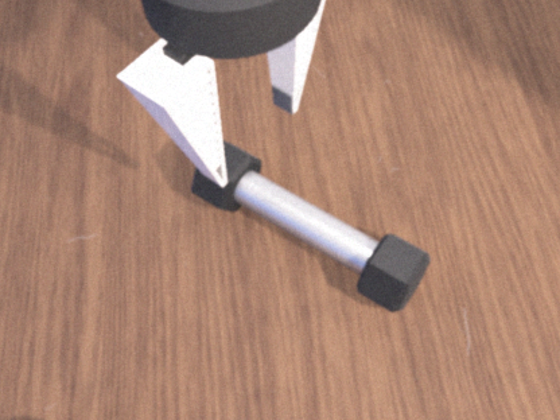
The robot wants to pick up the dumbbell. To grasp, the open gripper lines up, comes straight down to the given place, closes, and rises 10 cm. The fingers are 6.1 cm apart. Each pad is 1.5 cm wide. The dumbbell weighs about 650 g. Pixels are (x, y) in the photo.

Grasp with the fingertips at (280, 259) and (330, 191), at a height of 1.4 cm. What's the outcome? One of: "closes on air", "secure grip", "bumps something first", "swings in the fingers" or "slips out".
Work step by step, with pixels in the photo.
Way in: clear.
The fingers overlap it by 1.8 cm from their tips.
Width at the pads: 2.3 cm
Once gripped, the pads press on it head-on.
Weight: about 650 g
Center of mass: (306, 222), 0.1 cm horizontally from the middle of where it's gripped
The pads can hold that.
Answer: secure grip
